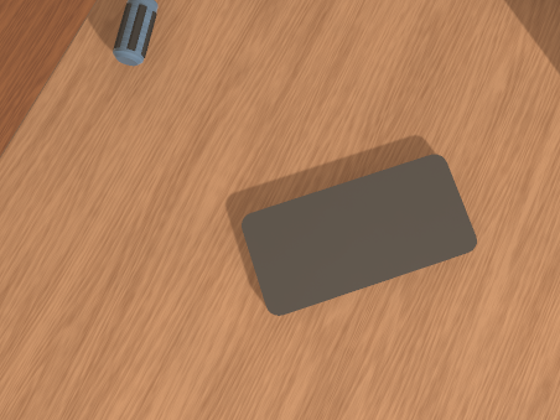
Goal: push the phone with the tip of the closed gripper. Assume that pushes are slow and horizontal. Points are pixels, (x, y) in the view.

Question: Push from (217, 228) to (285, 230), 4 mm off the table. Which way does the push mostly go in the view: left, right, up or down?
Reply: right

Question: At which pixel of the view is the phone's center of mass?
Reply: (358, 233)

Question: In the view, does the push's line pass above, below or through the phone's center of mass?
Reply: Through it

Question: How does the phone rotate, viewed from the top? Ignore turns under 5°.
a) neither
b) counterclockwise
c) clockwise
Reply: a
